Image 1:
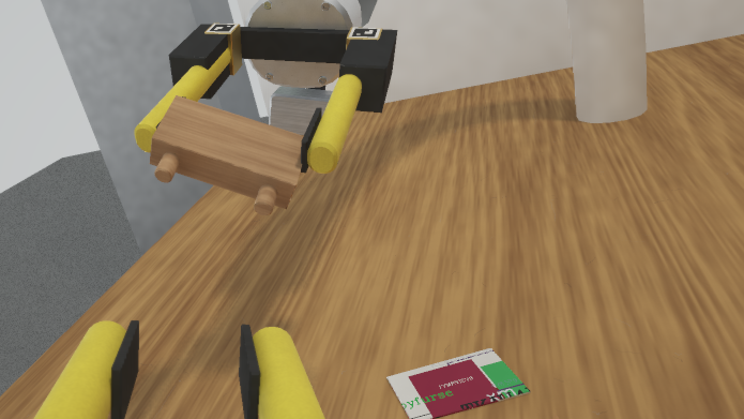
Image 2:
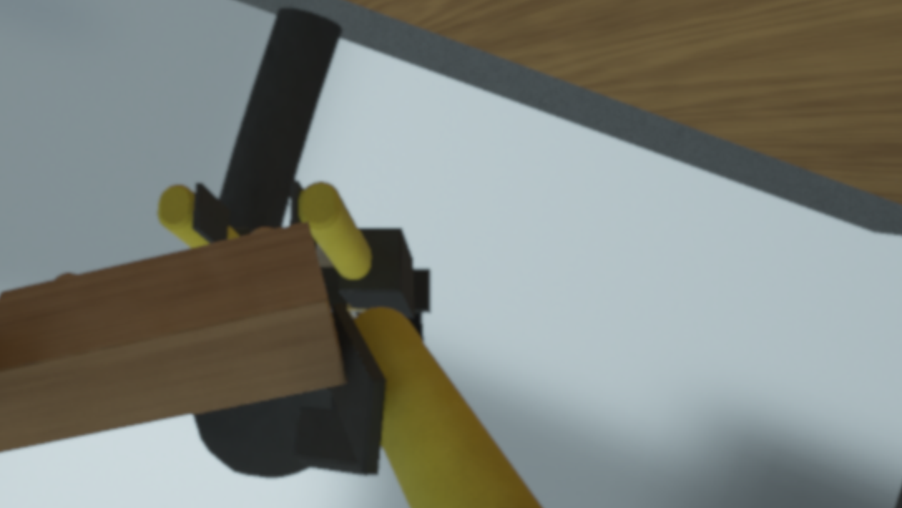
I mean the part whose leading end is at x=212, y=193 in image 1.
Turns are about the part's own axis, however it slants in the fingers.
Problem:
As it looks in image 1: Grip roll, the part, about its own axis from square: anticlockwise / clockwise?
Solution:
Clockwise
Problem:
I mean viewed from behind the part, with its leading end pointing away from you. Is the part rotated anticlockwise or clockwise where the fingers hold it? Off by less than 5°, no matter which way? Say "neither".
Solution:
Anticlockwise
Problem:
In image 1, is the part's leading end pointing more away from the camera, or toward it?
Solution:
Toward
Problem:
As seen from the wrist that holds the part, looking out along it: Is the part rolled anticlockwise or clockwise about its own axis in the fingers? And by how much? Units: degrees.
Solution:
Anticlockwise, 17°
